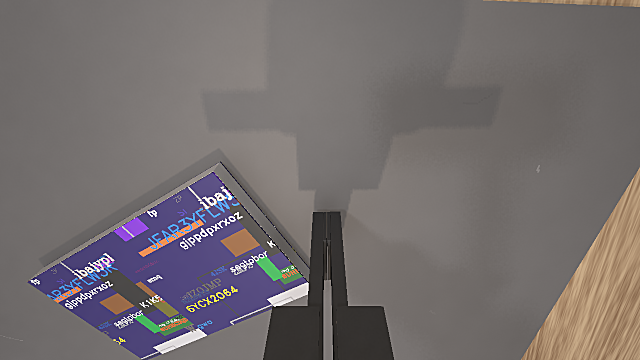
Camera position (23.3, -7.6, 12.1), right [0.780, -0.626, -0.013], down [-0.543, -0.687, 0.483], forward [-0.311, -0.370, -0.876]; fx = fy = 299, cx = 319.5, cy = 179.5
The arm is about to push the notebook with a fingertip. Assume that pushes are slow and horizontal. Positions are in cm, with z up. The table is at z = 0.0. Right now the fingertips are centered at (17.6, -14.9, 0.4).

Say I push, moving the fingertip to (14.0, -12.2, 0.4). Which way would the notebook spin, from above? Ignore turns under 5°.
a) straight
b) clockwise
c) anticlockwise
c

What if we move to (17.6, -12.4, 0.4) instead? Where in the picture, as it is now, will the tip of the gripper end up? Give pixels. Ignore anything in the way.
(292, 196)
